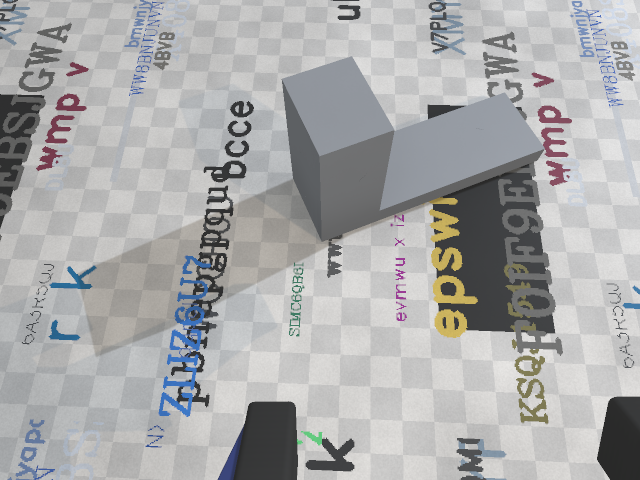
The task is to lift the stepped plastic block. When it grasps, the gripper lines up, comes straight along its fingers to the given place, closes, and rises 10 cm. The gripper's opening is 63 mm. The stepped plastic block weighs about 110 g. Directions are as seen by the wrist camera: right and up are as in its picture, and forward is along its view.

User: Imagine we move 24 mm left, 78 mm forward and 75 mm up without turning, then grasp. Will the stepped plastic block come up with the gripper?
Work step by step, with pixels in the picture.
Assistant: Open fingertips: [239, 142] and [417, 138]
Their height above the table: 74 mm
Way in: clear.
The fingers overlap it by 2 mm from their tips.
They meet a corner or a slope.
That's too steep for friction to hold.
Answer: No.

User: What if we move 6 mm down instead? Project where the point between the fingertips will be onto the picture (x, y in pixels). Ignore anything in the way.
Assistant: [448, 459]

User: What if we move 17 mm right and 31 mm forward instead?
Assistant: [483, 389]
